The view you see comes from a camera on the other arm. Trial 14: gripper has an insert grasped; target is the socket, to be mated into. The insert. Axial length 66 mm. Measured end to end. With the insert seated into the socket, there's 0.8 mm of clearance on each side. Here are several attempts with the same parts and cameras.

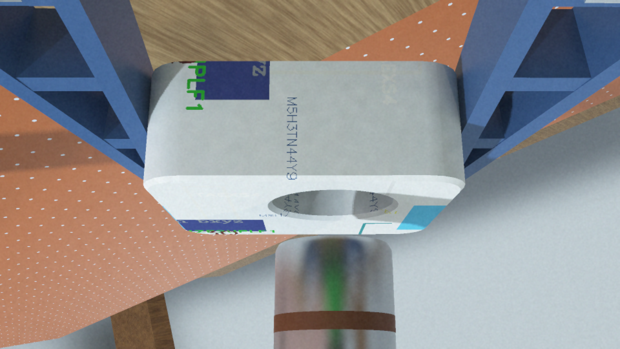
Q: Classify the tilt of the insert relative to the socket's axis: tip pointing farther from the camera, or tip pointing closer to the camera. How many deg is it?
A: 1° farther
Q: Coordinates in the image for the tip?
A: (333, 246)

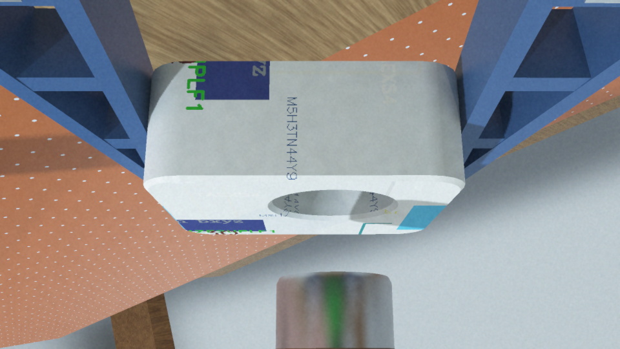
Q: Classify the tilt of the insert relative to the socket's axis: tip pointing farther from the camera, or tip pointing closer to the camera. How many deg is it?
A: 0°
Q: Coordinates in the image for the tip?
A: (333, 278)

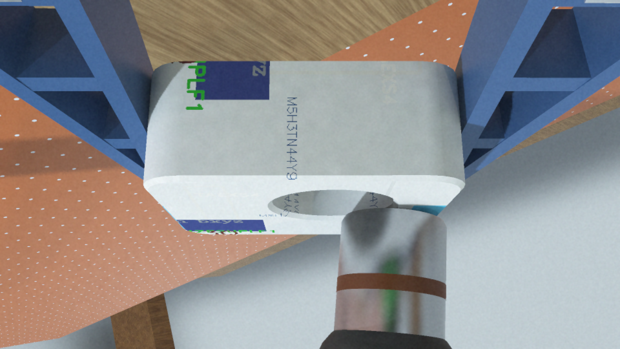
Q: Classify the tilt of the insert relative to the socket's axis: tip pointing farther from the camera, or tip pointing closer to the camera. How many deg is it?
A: 2° farther
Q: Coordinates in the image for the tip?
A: (393, 221)
